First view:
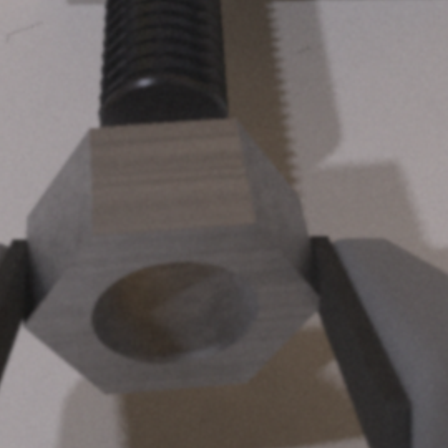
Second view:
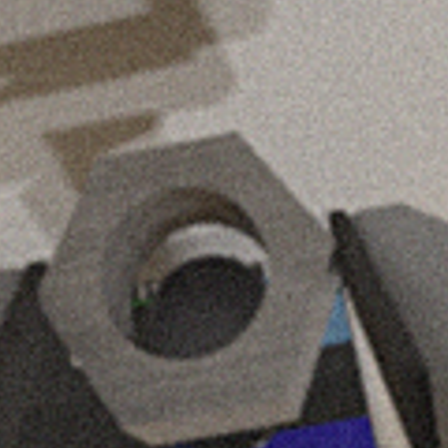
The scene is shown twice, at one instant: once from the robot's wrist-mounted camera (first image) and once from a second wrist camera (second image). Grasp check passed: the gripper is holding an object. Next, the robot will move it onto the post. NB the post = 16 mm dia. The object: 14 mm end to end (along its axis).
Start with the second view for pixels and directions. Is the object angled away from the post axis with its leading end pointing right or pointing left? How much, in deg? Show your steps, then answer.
Leading end at [205, 302]
10 mm back along its center line: [189, 279]
If it were straight, that would be at [197, 277]
The difference has a component of 7.7 px left
At about 10.1 px/mm, that's 7.7 / 10.1 = 0.8 mm
Its rear end leans asin(0.8 / 10) = 5° that way, so its leading end points right
Answer: right, 5°
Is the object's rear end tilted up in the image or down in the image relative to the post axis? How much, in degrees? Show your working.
Leading end at [205, 302]
10 mm back along its center line: [189, 279]
If it were straight, that would be at [197, 277]
The difference has a component of 1.0 px down in the image
At about 10.35 px/mm, that's 1.0 / 10.35 = 0.1 mm
Its rear end leans asin(0.1 / 10) = 1° that way, so its leading end points up in the image
Answer: down, 1°
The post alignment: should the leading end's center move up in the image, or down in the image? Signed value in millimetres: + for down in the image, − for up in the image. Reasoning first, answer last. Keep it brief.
Leading end at [205, 302], post at [212, 319]
Gap along the axis ≈ 12.4 mm
Pushed straight on, it lands at [214, 328]
Its miss has a component of 8.3 px down in the image
Scale that way ≈ 8.96 px/mm
Offset = 8.3 / 8.96 = 0.9 mm
Answer: -0.9
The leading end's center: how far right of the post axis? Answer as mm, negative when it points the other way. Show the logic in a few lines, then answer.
Leading end at [205, 302], post at [212, 319]
Gap along the axis ≈ 12.4 mm
Pushed straight on, it lands at [214, 328]
Its miss has a component of 1.6 px right
Scale that way ≈ 8.57 px/mm
Offset = 1.6 / 8.57 = 0.2 mm
Answer: 0.2
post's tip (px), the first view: [164, 127]
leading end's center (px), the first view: [164, 205]
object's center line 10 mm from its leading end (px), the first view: [172, 283]
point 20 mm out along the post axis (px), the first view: [165, 269]
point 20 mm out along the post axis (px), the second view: [197, 274]
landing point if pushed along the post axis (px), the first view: [163, 122]
